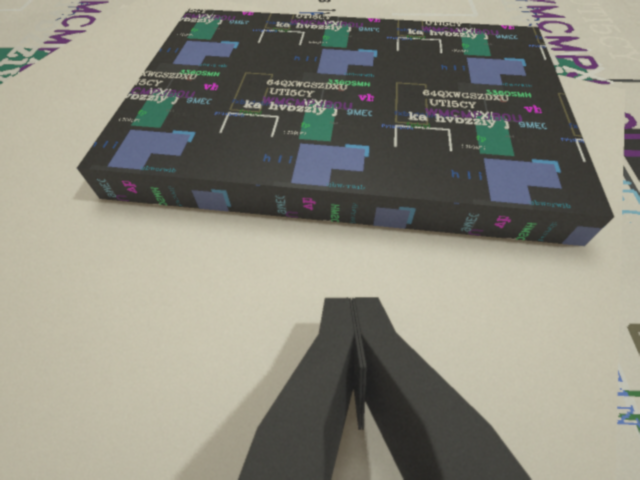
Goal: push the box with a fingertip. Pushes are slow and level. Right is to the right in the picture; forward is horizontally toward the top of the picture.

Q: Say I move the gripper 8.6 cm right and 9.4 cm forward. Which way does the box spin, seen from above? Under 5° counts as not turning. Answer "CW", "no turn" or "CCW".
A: CCW
